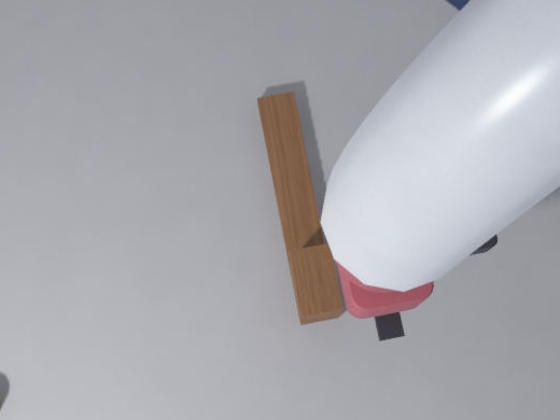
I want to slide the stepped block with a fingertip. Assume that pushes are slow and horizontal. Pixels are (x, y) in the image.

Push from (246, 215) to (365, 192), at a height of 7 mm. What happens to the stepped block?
It slides, and turns clockwise by about 50° (seen from above).

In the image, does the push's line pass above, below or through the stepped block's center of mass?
Above it

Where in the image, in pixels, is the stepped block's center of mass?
(306, 247)
